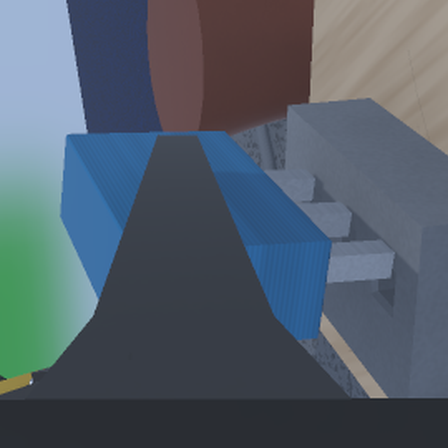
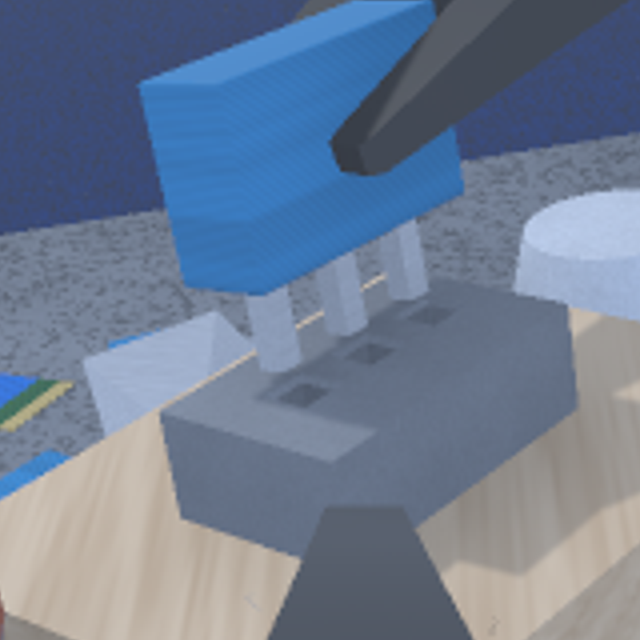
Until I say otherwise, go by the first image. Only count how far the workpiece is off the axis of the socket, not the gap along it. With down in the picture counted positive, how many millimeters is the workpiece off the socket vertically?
-3 mm
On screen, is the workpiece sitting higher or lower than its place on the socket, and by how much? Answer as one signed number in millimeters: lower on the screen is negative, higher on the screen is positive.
+3 mm
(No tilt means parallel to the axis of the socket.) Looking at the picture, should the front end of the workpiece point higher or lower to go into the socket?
higher
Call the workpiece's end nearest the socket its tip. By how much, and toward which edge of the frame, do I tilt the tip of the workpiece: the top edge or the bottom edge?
3.5° toward the top edge
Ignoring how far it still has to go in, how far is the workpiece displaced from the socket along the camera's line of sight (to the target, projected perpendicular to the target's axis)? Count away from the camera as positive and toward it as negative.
-4 mm
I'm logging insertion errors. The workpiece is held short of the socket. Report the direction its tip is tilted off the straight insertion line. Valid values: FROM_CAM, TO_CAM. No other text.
FROM_CAM
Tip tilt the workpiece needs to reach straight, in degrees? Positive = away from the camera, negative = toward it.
-4.2°
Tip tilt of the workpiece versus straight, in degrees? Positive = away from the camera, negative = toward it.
+4.2°
